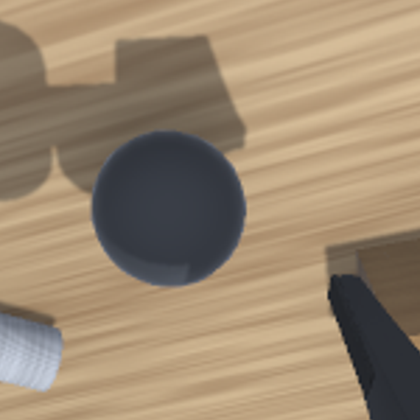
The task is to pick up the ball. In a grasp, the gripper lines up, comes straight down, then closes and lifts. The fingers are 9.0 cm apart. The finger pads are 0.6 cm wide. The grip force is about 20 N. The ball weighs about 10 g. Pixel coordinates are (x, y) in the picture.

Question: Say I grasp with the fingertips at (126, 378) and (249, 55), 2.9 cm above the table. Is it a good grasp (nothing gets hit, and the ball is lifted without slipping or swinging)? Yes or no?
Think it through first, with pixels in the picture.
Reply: Way in: clear.
The fingers overlap it by 0.3 cm from their tips.
They meet a corner or a slope.
That's too steep for friction to hold.
Answer: No
